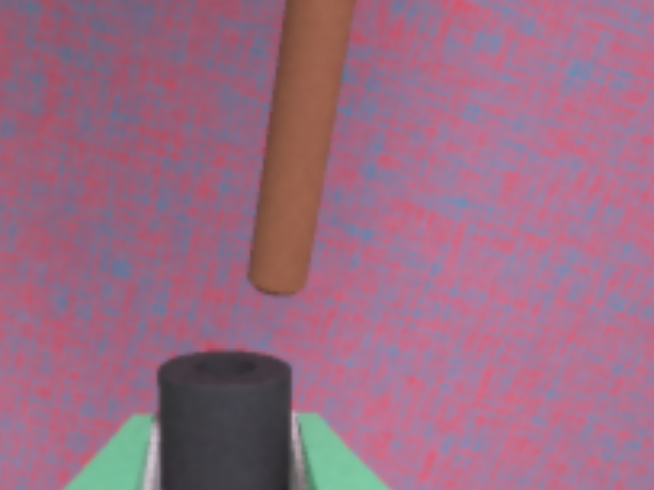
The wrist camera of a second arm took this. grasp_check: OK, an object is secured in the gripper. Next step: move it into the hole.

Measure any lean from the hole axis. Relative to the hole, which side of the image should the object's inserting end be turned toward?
Right

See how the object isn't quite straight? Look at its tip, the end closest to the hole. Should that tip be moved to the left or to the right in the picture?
Right

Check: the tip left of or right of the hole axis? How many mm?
right, 6 mm

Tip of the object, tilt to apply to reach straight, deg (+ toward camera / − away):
12°

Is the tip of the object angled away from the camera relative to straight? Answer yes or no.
yes
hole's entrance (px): [224, 366]
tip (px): [275, 287]
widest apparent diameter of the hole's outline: 62 px
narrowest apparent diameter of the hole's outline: 17 px
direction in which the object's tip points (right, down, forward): [-0.12, 0.82, 0.56]
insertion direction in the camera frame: [0.01, 0.93, 0.37]
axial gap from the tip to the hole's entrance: 9 mm
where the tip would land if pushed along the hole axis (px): [274, 366]
